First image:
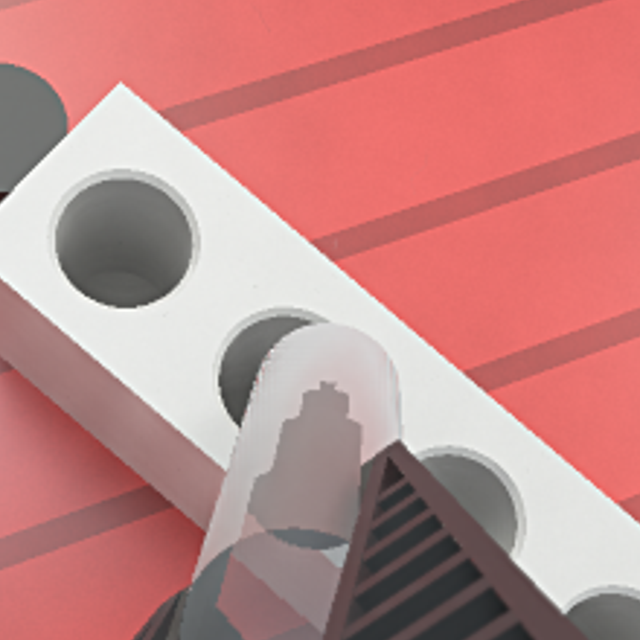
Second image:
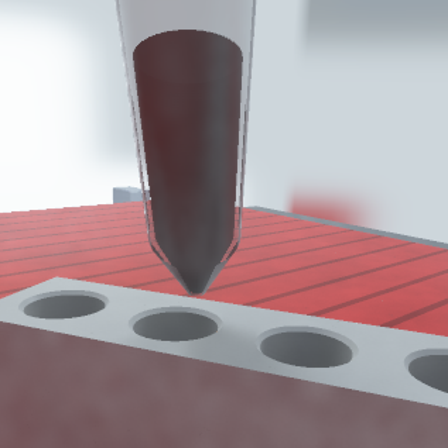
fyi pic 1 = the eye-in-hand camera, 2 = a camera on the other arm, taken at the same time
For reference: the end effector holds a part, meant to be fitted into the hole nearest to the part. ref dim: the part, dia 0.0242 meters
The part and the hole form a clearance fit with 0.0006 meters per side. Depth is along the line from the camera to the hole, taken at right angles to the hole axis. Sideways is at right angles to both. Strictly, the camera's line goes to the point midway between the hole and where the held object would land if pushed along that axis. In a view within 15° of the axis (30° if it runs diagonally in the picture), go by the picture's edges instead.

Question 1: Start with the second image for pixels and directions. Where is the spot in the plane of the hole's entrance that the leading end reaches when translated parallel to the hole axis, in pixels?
x=196, y=319
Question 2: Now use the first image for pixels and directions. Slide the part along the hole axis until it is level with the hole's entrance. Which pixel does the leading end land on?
x=323, y=378
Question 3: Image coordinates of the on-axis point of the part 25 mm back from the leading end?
x=327, y=399
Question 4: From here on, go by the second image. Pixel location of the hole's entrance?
x=175, y=322
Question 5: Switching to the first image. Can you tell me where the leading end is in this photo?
x=331, y=363
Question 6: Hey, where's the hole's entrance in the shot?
x=288, y=379
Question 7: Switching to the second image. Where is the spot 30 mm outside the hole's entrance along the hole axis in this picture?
x=174, y=221
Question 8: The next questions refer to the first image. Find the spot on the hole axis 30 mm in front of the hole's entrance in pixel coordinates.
x=312, y=332
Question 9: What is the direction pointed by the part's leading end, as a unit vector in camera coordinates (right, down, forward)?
[0.04, -0.30, 0.95]
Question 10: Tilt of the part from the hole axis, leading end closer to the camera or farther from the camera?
farther
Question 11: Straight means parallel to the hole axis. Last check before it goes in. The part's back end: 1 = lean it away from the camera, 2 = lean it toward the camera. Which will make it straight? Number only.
1
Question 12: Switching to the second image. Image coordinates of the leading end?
x=196, y=288
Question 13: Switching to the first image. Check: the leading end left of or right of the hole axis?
right
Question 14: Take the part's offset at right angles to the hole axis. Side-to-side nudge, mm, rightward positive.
-5.5 mm
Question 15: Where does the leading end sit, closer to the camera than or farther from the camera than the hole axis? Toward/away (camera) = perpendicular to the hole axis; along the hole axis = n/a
farther
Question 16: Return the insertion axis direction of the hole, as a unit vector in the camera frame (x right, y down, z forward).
[-0.16, 0.21, 0.97]
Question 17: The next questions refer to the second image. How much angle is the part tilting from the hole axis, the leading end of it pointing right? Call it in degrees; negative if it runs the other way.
2.3
